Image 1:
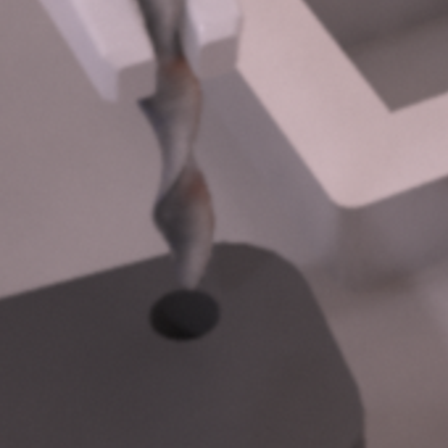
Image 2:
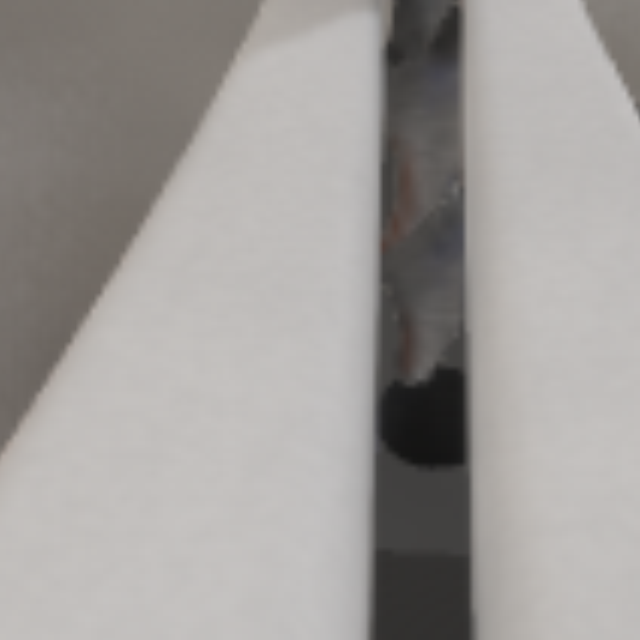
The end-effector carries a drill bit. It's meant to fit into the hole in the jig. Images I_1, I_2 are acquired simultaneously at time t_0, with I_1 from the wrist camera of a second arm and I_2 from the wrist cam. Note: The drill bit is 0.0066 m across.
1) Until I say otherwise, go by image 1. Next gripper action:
Shift the drill bit 1 mm left. Then guide it straight in.
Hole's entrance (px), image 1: (184, 314)
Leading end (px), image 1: (189, 267)
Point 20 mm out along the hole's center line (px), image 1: (167, 180)
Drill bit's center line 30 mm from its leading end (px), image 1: (162, 47)
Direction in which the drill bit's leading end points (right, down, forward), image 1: [0.06, 0.69, 0.72]
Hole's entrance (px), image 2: (435, 416)
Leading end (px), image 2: (420, 345)
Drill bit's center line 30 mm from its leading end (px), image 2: (420, 45)
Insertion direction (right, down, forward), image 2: [0.00, 0.69, 0.73]
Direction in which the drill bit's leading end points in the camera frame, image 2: [0.00, 0.69, 0.73]
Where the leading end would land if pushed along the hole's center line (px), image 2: (420, 408)
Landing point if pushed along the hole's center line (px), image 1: (195, 316)
